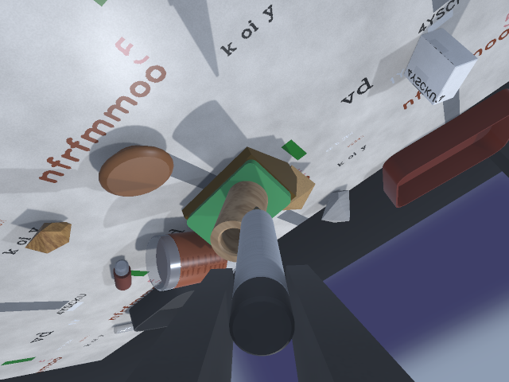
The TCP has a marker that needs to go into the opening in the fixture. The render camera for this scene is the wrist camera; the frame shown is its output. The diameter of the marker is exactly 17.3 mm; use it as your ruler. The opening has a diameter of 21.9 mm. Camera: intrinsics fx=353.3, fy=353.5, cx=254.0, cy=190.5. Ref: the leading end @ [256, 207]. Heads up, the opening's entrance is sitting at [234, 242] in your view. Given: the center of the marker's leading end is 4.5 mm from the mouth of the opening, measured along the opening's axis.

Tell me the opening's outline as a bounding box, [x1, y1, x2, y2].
[219, 229, 250, 254]

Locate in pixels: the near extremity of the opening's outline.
[238, 229]

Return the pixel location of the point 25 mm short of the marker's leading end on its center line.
[257, 217]

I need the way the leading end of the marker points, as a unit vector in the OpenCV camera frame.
[0.00, -0.18, 0.98]

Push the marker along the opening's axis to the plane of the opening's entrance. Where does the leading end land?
[257, 204]

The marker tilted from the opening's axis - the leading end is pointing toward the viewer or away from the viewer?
away

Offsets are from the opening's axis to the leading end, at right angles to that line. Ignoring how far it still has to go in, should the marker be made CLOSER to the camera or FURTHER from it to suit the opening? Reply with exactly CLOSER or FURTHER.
FURTHER

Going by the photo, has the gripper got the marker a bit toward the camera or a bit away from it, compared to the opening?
A bit toward the camera, 34.4 mm.

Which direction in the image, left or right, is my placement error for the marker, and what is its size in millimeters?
Right, 7.9 mm

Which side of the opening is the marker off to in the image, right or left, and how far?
Right, 7.9 mm
